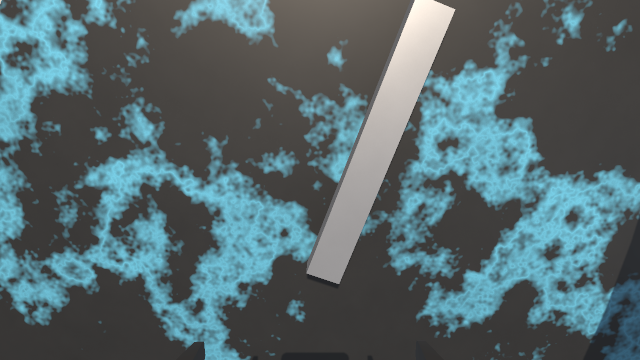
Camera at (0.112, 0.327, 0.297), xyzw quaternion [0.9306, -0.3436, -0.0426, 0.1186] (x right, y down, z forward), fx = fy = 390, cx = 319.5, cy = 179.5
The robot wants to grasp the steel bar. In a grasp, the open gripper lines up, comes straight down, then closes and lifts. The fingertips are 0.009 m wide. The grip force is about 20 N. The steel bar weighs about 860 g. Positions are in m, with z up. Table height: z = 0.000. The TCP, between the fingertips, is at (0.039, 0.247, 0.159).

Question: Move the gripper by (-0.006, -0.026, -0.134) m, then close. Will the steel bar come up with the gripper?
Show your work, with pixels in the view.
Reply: Open fingertips: (273, 257) and (387, 257)
Their height above the table: 0.025 m
Way in: clear.
Between the pads: nothing. They close 0.006 m short of it.
Answer: No

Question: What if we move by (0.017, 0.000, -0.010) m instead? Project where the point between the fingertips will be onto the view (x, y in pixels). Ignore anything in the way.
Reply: (341, 310)

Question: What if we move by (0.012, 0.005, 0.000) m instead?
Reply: (324, 323)
